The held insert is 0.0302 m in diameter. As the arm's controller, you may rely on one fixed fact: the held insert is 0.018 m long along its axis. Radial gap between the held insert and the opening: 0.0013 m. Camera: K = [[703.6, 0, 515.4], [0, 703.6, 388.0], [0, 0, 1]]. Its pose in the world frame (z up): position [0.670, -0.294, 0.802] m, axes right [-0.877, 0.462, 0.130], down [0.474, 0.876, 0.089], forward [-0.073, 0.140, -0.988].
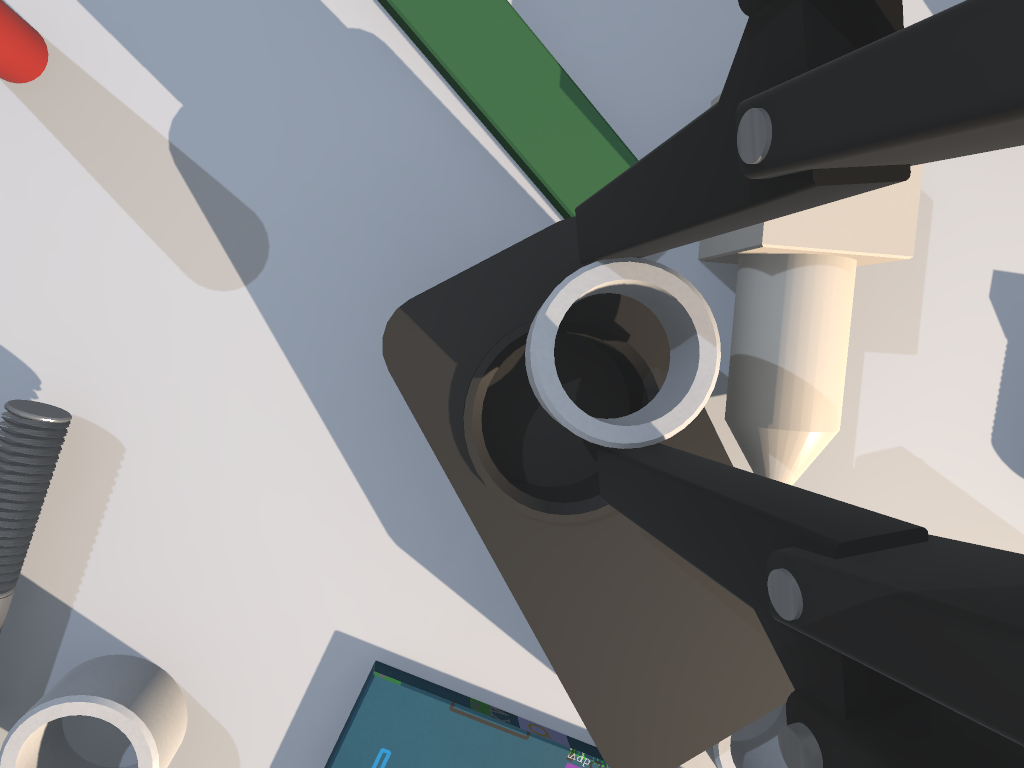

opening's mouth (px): (569, 419)
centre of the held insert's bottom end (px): (607, 356)
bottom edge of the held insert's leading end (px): (607, 438)
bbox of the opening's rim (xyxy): [482, 333, 652, 504]
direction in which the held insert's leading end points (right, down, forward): [-0.03, -0.02, 1.00]
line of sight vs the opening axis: 14°
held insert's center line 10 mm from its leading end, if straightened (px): (623, 358)
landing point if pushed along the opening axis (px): (601, 355)
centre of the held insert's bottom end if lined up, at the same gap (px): (573, 423)

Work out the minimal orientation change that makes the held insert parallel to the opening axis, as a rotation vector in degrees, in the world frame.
[-6, -3, 0]

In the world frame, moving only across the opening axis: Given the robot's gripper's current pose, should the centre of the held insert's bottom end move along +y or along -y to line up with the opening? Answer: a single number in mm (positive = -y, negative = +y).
-7.9

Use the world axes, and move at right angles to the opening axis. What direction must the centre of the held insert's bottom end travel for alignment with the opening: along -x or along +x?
+x

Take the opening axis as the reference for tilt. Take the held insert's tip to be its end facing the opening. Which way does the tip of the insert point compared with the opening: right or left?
Right

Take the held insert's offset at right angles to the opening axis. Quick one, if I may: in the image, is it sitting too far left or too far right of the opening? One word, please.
right

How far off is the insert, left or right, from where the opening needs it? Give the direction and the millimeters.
6.2 mm right

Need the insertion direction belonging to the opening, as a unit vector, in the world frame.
[0.00, 0.00, -1.00]

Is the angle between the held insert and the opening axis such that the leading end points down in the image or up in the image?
down

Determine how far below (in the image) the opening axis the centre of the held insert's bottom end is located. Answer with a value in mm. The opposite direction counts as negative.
-12.2
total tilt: 7°
